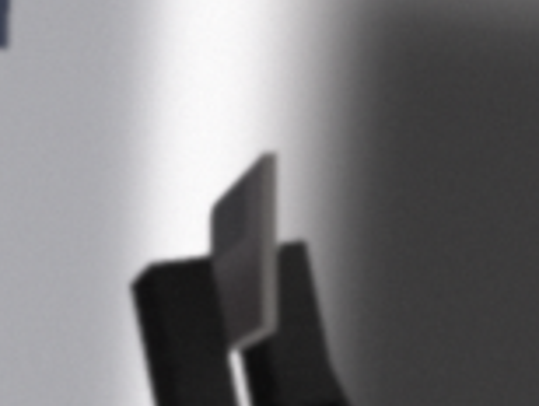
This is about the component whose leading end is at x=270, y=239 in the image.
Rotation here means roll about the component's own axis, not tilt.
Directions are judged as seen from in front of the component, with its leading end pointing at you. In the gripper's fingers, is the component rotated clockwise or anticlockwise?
Clockwise

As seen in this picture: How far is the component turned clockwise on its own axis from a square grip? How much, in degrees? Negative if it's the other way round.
12
